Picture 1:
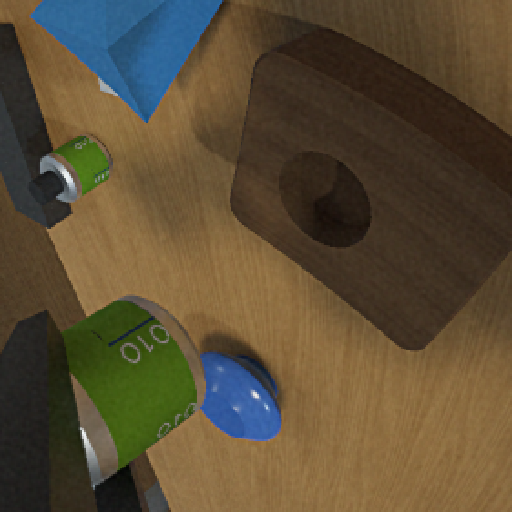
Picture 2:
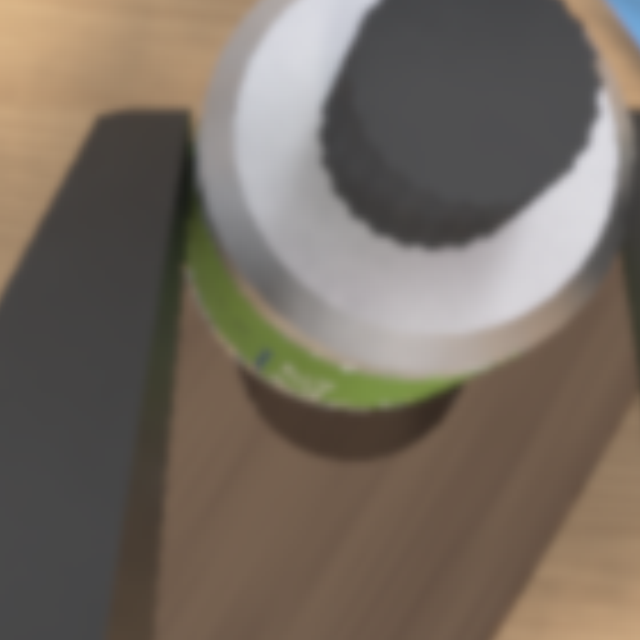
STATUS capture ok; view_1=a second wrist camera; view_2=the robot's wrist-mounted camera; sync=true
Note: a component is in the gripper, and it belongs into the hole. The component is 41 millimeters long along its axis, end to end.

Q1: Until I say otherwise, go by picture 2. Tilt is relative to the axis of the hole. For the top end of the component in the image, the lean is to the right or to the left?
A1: right

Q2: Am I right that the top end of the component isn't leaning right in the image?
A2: No
